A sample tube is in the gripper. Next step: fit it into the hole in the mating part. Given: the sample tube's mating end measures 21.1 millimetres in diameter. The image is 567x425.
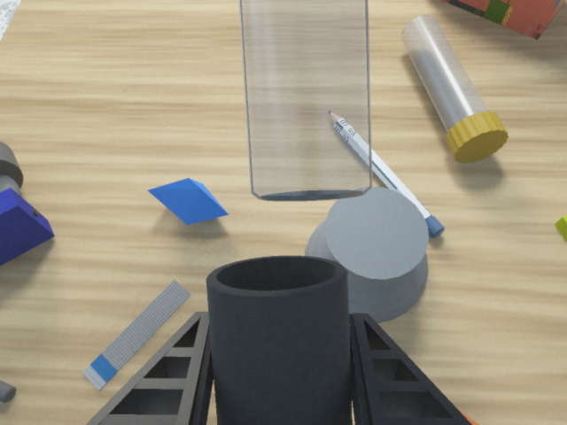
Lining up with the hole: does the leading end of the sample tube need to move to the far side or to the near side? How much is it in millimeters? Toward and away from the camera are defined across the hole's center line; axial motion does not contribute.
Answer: far side, 10.2 mm
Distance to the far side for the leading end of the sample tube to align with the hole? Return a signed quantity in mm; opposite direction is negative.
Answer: 10.2
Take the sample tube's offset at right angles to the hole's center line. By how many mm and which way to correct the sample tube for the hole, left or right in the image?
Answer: 7.2 mm left
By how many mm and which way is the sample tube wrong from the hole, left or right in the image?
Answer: 7.2 mm right
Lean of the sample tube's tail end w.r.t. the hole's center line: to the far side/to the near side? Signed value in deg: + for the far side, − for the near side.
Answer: 0.0
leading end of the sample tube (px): (311, 195)
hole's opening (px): (276, 271)
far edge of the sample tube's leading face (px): (308, 190)
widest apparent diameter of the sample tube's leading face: 109 px
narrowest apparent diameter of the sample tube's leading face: 11 px
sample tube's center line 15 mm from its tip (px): (307, 107)
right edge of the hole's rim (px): (336, 268)
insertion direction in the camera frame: [0.05, 0.99, 0.13]
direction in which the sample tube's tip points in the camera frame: [0.05, 0.99, 0.13]
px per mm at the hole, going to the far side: 1.3
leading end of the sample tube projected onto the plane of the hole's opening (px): (315, 285)
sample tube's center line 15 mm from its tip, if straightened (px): (307, 107)
